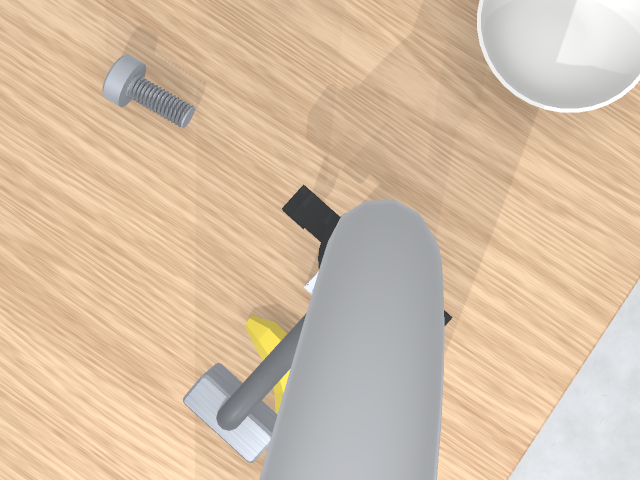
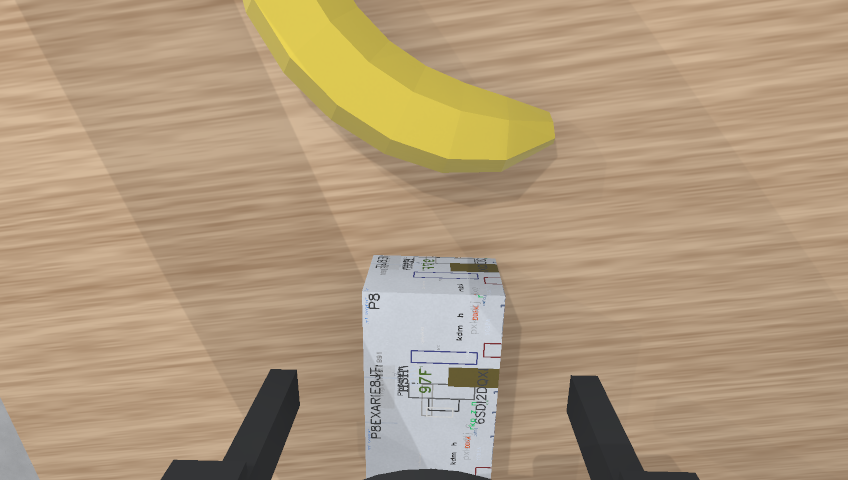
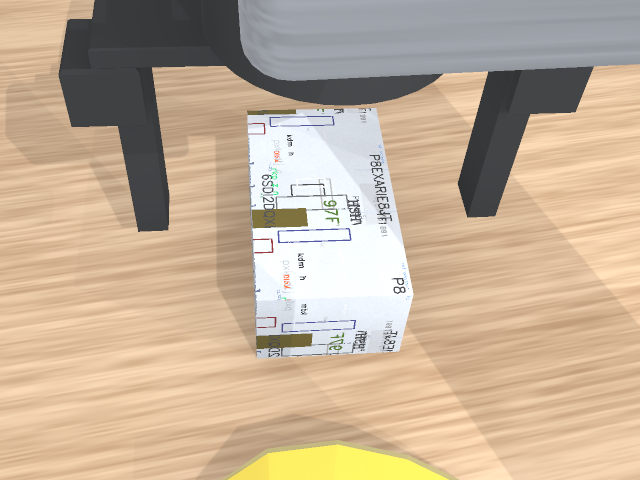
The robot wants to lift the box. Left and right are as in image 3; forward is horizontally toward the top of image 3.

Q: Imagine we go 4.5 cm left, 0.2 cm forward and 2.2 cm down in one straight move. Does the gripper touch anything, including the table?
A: Yes.
